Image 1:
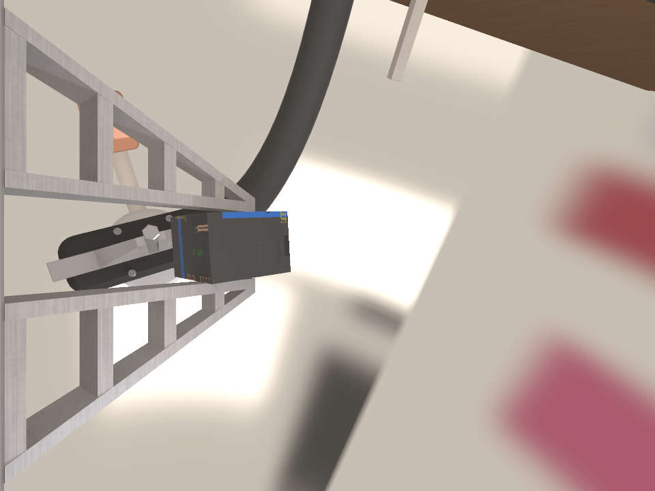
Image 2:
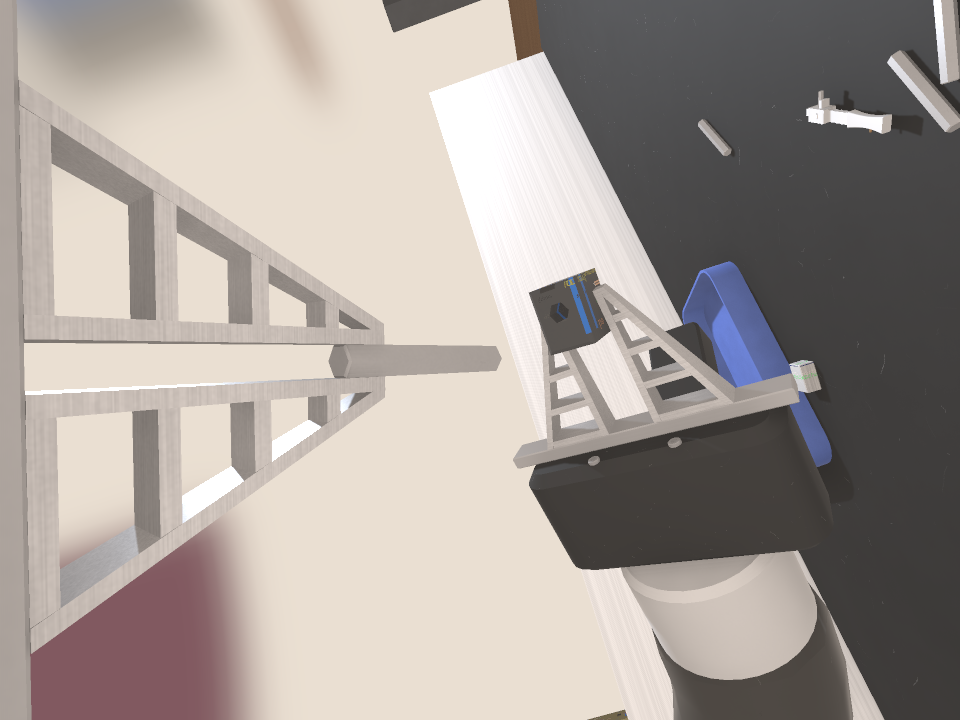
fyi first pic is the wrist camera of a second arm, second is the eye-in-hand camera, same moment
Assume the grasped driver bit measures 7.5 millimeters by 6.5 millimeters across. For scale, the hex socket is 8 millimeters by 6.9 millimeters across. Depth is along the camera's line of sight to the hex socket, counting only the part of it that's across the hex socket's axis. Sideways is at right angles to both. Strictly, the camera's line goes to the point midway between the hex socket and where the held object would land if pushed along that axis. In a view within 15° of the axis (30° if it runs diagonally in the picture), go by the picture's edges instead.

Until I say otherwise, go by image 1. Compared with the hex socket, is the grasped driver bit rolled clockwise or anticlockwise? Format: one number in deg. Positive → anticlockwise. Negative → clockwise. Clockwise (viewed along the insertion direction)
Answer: -12
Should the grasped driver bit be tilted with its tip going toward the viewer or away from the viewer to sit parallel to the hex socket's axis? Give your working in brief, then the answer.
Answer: Tip at [150, 232]
30 mm back along its center line: [151, 237]
If it were straight, that would be at [132, 233]
The difference has a component of 17.8 px away from the viewer
At about 2.06 px/mm, that's 17.8 / 2.06 = 8.6 mm
Its back end leans asin(8.6 / 30) = 17° that way, so its tip points toward the viewer
So: Away
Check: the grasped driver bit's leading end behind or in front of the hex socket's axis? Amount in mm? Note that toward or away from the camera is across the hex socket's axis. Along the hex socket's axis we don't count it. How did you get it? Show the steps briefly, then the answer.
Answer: Image 1: tip at [150, 232], hex socket at [215, 242]
Image 2: tip at [491, 358], hex socket at [559, 312]
Let g be the gap along the axis, d the offset away from image 1's camera, and s the offset downward in image 1
s ≈ -4.4 mm
In image 1 it looks 28.0 mm out along the axis: 0.43 g - 0.9 d - 0.04 s = 28.0
In image 2 it looks 2.1 mm across the axis (down is positive): -0.99 d - 0.13 s = 2.1
Solving: g = 61.5 mm, d = -1.5 mm
So: In front, 1.5 mm
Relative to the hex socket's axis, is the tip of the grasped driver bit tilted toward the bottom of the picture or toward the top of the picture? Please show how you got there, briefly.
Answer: Tip at [150, 232]
30 mm back along its center line: [151, 237]
If it were straight, that would be at [132, 233]
The difference has a component of 4.5 px toward the bottom of the picture
At about 1.91 px/mm, that's 4.5 / 1.91 = 2.4 mm
Its back end leans asin(2.4 / 30) = 5° that way, so its tip points toward the top of the picture
So: Up
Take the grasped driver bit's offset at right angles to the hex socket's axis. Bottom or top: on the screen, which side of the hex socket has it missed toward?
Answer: top
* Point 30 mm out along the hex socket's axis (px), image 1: [180, 242]
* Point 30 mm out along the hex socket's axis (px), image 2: [525, 331]
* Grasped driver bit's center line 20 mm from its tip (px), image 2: [438, 359]
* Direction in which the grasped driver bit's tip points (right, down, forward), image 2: [0.63, -0.01, 0.77]
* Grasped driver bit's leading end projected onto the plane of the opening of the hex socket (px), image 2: [571, 312]
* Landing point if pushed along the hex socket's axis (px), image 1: [210, 229]
